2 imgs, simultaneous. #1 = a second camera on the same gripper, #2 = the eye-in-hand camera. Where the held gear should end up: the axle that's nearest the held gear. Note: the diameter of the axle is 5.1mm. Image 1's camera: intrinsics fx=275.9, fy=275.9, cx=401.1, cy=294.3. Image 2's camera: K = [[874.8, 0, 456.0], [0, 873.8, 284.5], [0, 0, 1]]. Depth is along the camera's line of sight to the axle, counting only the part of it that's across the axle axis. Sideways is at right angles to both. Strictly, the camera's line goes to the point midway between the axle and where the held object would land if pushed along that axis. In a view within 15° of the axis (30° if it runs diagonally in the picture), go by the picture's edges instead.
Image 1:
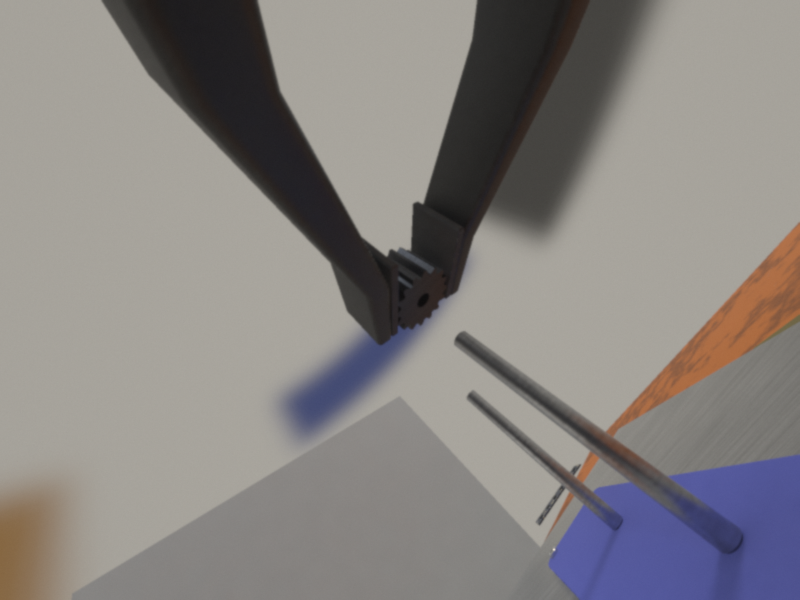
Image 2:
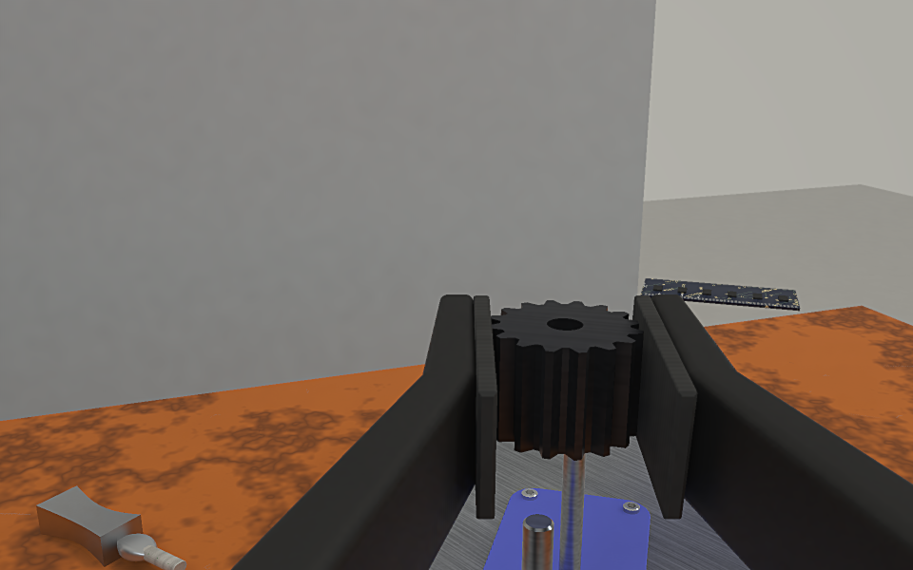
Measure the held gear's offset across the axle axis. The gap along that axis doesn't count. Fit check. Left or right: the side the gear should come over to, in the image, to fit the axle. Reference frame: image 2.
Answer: Left

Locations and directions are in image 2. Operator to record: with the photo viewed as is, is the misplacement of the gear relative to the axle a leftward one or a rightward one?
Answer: Rightward
